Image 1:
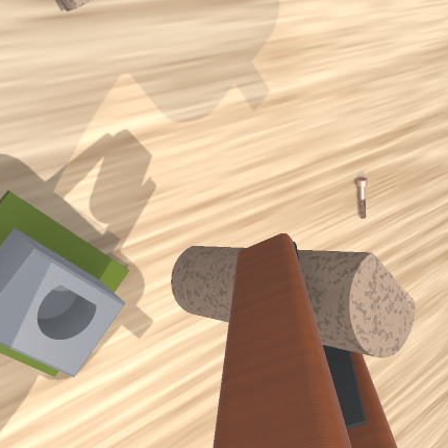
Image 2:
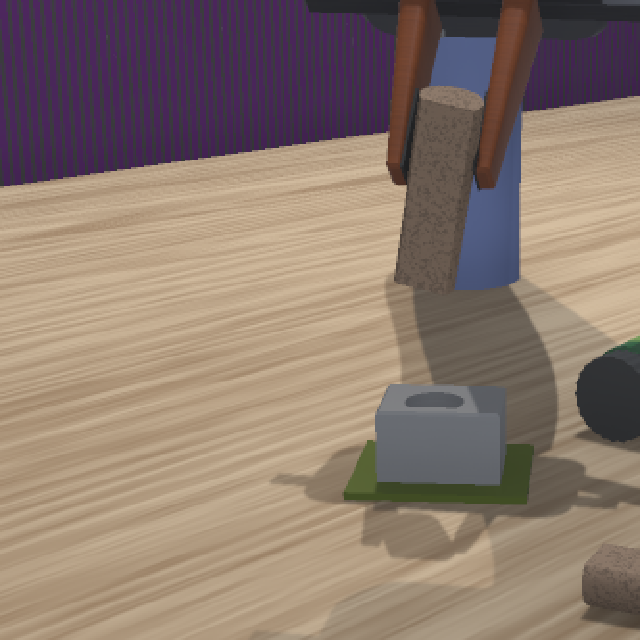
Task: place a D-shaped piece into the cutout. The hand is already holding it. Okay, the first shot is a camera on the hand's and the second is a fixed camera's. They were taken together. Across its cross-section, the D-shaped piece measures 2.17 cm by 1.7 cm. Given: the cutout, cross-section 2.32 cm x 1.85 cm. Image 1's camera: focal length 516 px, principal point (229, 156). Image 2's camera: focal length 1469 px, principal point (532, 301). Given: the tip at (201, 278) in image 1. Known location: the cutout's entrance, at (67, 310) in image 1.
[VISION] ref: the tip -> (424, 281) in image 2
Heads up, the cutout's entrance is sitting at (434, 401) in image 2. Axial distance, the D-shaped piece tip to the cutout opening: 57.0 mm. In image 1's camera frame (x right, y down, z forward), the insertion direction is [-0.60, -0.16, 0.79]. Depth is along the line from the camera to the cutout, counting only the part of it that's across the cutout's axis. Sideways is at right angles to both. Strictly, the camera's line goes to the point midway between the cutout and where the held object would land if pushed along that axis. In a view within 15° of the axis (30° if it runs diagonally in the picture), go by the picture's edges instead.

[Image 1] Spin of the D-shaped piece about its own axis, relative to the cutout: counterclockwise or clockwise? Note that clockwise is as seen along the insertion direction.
clockwise

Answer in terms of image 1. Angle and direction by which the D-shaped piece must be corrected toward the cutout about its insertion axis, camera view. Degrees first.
7° counterclockwise

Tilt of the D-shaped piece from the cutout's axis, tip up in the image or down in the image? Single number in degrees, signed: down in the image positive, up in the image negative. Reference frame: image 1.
11

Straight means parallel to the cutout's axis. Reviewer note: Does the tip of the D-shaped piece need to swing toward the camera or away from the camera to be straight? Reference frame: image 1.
The tip needs to swing 11° toward the camera.

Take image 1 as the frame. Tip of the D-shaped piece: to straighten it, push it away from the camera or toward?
Toward
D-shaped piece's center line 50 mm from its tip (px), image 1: (316, 294)
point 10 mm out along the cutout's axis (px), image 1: (77, 321)
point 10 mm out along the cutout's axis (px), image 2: (434, 377)
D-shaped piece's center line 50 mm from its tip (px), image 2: (444, 151)
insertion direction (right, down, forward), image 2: [-0.01, 0.97, 0.26]
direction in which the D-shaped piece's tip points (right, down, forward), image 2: [-0.16, 0.87, 0.47]
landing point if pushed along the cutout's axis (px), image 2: (427, 434)
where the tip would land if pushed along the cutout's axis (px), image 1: (122, 229)

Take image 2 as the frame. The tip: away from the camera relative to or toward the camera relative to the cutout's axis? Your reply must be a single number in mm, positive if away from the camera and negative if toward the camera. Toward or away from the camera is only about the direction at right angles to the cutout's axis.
-37

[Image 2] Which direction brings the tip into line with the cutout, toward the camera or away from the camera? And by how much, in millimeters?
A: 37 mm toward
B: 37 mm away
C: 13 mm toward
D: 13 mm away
B
